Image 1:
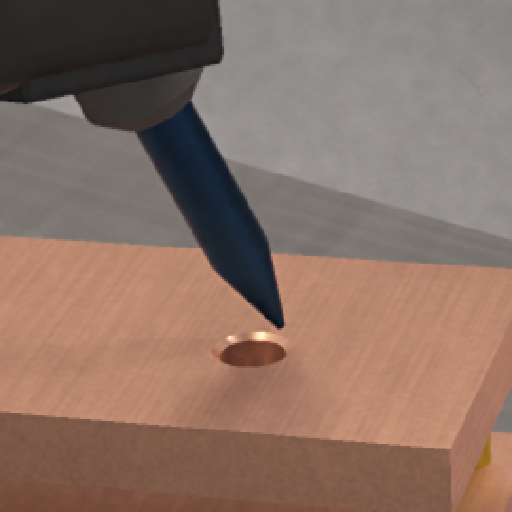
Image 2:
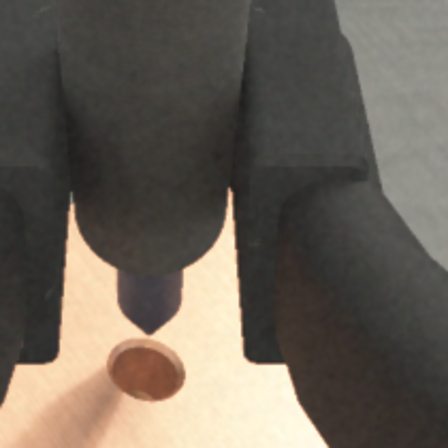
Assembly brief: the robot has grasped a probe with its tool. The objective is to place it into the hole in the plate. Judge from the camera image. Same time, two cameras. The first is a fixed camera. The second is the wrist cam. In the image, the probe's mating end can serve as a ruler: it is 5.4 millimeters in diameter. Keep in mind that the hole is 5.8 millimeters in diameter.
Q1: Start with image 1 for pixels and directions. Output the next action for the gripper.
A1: Tilt the probe's tail end 23 degrees to the right and 5 degrees away from the viewer, pivoting on its tip. Move the probe 3 mm to the left and 2 mm toward the viewer. Then push it straight in.
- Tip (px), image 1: (281, 326)
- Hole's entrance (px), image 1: (252, 349)
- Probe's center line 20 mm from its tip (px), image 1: (176, 140)
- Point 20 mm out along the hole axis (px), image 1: (239, 131)
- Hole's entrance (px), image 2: (146, 369)
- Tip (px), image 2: (149, 331)
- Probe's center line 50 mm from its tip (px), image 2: (152, 24)
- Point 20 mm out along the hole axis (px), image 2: (197, 201)
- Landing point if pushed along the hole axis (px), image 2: (146, 339)
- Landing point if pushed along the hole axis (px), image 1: (281, 337)

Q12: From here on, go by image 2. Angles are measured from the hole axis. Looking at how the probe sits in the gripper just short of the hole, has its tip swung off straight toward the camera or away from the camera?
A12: Its tip has swung 23° away from the camera.

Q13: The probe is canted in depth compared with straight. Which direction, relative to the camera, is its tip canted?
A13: Away from the camera

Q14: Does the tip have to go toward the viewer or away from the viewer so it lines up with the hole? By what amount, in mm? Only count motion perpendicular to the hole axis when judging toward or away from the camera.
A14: Toward, 3 mm

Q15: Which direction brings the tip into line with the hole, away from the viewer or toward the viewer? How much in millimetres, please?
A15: Toward, 3 mm
